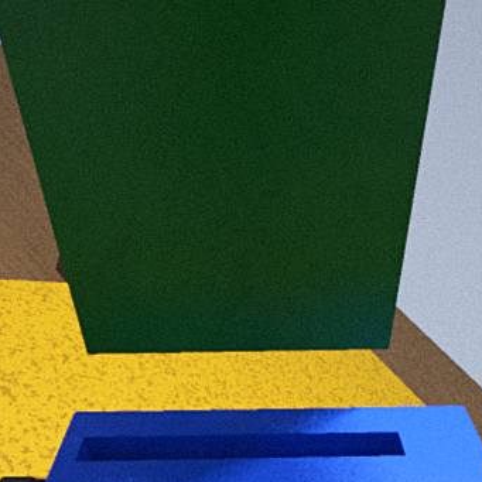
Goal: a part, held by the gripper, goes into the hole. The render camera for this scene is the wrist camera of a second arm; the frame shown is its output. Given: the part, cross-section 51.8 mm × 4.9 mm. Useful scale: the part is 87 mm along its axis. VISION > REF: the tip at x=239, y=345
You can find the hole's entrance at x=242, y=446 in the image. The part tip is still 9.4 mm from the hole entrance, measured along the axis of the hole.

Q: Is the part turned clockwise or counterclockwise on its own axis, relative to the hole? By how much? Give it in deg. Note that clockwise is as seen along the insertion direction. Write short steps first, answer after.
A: Across its tip, its midline runs from x=90, y=348 to x=386, y=343
Matched to the hole, that would run from x=90, y=347 to x=386, y=344
So it's rolled about 1° counterclockwise
Answer: 1° counterclockwise

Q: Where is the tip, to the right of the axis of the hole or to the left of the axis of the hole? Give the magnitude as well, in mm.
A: 0.5 mm right

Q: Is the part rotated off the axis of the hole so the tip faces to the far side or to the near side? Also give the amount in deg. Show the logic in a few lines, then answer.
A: If it were straight, the part would be seen about 62° from end-on
It's seen about 62° from end-on
Its back end leans 62 - 62 = 0°
Answer: 0°

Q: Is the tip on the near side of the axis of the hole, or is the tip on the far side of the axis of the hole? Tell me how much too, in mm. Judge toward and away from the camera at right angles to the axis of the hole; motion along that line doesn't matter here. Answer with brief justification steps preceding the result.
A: Tip at x=239, y=345, hole at x=242, y=446
Gap along the axis ≈ 9.4 mm
Pushed straight in, it lands at x=242, y=391
Its miss has a component of 54.0 px to the far side
Scale that way ≈ 3.28 px/mm
Offset = 54.0 / 3.28 = 16.5 mm
Answer: 16.5 mm to the far side
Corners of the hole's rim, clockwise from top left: x=84, y=436, x=398, y=431, x=406, y=455, x=74, y=461
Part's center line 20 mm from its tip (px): x=233, y=220
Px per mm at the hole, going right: 6.0
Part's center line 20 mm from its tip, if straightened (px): x=233, y=220
